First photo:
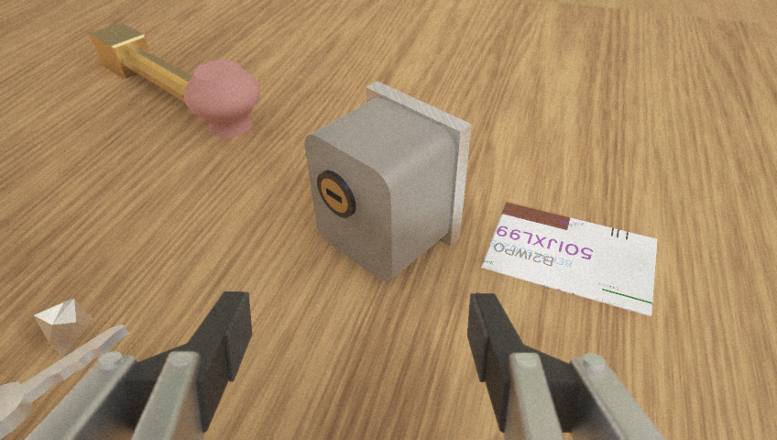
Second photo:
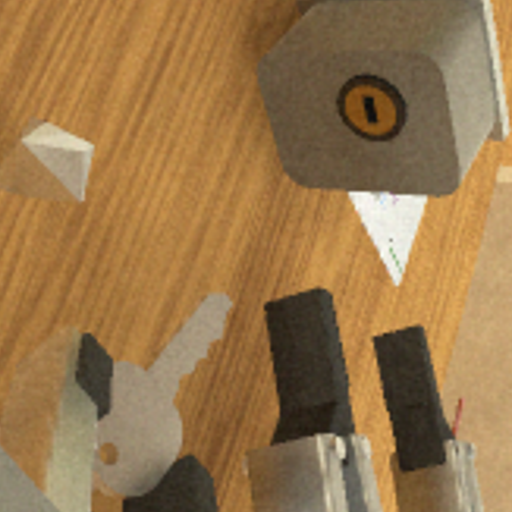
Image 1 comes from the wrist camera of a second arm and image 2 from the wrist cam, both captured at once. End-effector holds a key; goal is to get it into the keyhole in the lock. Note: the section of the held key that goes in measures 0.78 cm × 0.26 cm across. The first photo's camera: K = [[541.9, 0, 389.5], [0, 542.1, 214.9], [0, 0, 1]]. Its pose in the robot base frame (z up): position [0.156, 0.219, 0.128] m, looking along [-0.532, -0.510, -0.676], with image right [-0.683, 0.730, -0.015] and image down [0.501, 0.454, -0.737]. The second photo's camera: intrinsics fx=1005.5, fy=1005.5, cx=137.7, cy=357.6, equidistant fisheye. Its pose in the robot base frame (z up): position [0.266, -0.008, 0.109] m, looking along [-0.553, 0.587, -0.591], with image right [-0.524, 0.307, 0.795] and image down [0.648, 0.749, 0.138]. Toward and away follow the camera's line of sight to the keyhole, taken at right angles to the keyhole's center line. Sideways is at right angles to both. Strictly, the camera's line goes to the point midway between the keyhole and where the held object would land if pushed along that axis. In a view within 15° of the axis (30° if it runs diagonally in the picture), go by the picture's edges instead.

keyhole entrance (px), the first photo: (334, 195)
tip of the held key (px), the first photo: (125, 329)
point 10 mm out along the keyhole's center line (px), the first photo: (312, 209)
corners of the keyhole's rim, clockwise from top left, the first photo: (326, 187), (341, 197), (342, 204), (326, 194)
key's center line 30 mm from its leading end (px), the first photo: (11, 403)
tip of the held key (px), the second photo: (225, 300)
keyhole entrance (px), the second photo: (370, 110)
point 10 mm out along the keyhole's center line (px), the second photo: (355, 130)
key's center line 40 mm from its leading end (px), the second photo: (113, 441)
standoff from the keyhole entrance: 78 mm
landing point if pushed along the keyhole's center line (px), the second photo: (371, 108)
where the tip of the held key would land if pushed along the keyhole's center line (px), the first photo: (333, 194)
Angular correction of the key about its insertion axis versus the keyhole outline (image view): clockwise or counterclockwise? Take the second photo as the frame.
clockwise
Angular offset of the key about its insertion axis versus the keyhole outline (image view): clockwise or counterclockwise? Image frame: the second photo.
counterclockwise
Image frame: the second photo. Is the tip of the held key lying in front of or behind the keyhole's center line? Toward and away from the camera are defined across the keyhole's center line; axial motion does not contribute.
in front
